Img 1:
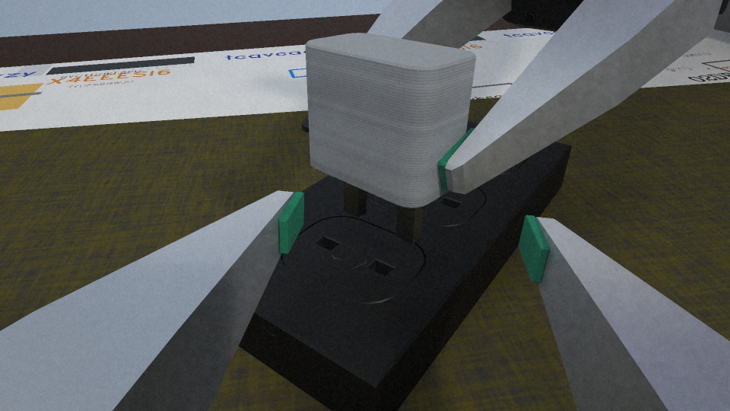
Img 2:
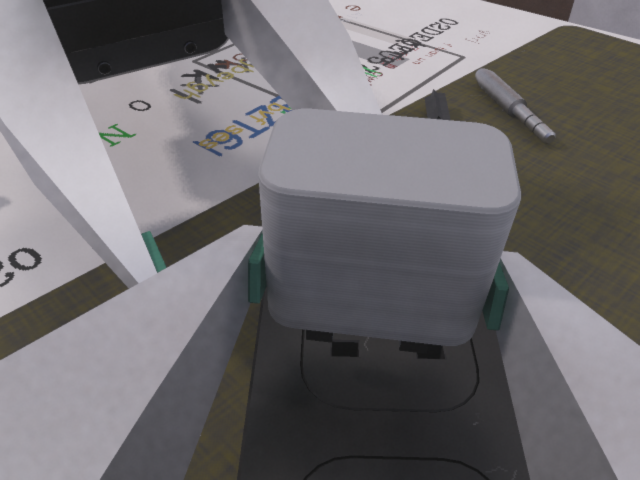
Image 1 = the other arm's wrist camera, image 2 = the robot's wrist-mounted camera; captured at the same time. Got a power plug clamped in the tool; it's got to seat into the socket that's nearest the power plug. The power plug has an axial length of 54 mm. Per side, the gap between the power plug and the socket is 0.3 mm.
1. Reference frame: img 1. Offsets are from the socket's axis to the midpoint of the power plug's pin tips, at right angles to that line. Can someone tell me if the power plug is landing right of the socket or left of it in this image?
It's landing right of it.

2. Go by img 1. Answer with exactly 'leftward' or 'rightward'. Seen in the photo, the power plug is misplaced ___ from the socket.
rightward

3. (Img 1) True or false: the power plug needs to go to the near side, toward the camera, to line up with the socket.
True

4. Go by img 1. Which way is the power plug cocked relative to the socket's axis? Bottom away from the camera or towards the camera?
towards

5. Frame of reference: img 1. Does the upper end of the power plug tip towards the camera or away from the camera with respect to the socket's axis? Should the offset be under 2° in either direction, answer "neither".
away

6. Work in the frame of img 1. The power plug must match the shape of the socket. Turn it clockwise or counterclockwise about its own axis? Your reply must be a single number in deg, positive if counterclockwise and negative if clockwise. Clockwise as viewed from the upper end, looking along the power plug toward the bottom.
6

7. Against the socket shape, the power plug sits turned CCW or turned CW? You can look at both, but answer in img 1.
CW

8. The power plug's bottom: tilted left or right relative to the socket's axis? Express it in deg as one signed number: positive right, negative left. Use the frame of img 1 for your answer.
-2

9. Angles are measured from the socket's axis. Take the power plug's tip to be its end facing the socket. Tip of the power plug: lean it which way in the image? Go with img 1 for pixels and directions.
Right
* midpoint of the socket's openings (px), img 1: [352, 254]
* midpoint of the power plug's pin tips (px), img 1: [380, 225]
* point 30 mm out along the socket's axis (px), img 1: [350, 173]
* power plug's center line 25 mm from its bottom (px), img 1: [383, 152]
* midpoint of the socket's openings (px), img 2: [387, 349]
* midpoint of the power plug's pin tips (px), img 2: [366, 340]
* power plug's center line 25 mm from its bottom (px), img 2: [375, 269]
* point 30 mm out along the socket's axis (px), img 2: [400, 265]
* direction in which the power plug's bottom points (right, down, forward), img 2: [-0.02, 0.71, 0.70]
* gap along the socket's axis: 10.7 mm
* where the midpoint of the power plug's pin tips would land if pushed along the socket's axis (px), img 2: [363, 368]
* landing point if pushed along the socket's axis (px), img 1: [379, 252]

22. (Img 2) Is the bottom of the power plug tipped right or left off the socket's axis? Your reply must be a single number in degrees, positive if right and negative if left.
-1
